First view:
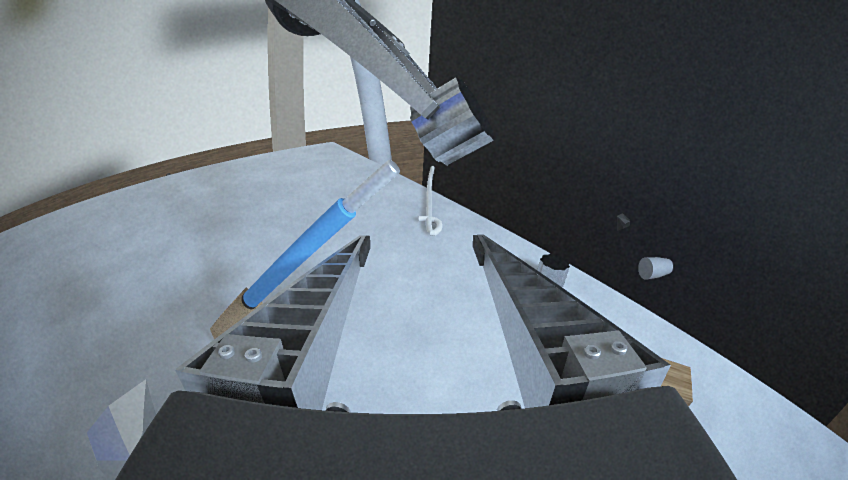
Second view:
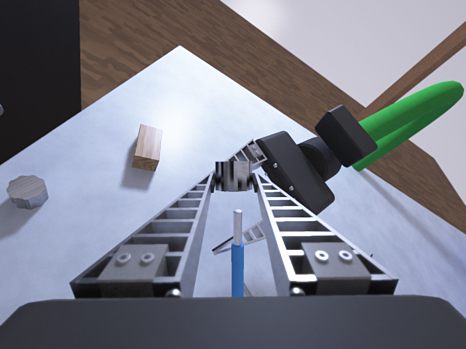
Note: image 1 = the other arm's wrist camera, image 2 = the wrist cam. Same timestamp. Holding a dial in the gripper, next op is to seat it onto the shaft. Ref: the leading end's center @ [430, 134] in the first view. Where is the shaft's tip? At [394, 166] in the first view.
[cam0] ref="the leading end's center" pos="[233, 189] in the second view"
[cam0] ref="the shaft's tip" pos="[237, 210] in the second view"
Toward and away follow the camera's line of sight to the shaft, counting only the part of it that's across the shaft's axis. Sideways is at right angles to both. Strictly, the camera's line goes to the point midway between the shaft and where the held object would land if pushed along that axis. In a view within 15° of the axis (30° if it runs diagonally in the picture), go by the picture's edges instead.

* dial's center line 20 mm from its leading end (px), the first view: [470, 111]
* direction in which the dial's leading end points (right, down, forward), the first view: [-0.81, 0.38, 0.45]
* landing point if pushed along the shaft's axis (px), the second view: [233, 212]
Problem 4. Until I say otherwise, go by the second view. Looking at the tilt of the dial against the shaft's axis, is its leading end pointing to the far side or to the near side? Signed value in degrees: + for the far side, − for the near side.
-10
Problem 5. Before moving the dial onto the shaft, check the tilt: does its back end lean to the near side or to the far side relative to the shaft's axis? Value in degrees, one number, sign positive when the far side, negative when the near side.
10
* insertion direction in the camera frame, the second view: [0.00, 0.97, 0.24]
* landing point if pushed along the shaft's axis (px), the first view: [396, 163]
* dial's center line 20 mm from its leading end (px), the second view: [233, 164]
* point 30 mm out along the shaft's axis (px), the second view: [237, 175]
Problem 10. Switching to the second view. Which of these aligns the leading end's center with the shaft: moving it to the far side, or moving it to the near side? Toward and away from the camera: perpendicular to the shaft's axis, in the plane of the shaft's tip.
far side
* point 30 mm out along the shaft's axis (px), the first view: [448, 121]
